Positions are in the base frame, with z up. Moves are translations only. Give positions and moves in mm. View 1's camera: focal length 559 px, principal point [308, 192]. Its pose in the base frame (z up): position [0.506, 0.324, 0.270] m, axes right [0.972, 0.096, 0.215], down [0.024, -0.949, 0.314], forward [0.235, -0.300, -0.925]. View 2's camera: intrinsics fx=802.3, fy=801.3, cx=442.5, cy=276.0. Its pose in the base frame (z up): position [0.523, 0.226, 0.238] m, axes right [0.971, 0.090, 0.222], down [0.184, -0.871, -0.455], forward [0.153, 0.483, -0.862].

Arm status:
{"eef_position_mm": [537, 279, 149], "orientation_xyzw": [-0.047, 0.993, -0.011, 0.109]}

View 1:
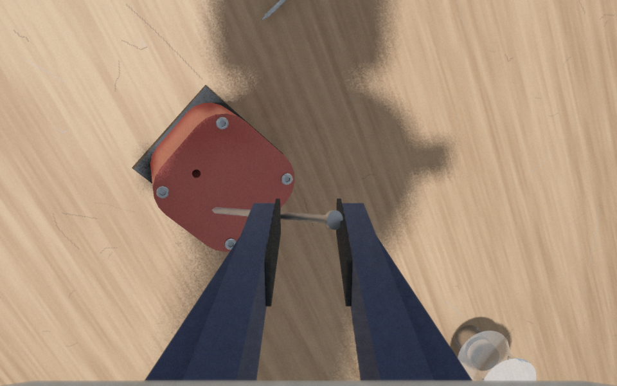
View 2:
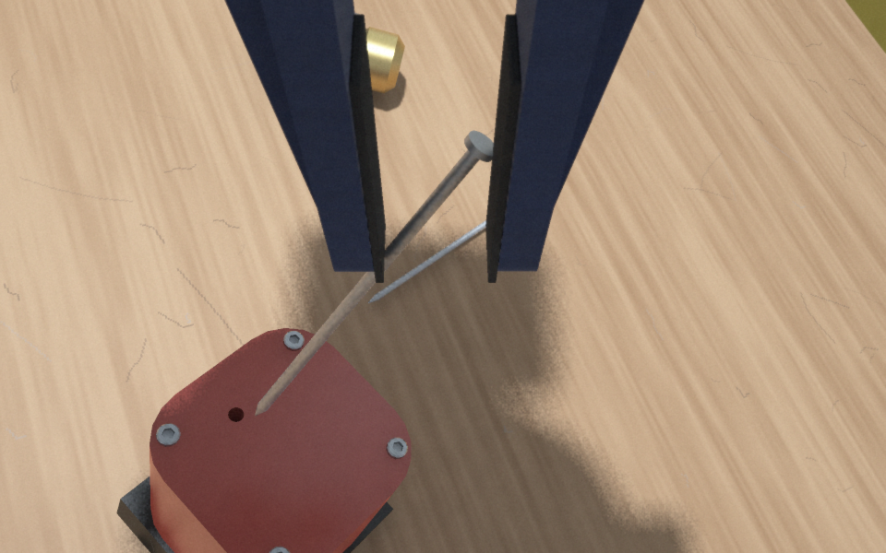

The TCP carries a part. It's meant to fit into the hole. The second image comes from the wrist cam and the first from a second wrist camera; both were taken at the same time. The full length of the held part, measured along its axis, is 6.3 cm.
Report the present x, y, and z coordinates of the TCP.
[537, 279, 149]

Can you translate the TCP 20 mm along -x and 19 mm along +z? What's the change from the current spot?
[-20, 0, 19]
